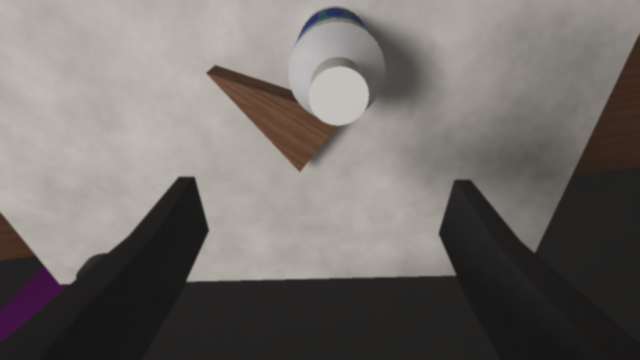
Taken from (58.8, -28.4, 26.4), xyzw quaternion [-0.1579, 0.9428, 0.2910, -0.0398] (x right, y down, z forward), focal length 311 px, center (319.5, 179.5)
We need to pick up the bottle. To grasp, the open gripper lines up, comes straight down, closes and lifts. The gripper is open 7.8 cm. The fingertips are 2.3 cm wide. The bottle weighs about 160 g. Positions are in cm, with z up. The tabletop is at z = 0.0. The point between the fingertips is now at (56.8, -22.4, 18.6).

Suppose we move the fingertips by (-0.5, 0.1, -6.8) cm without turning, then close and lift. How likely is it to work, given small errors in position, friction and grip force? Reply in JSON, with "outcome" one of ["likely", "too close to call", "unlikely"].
{"outcome": "too close to call"}
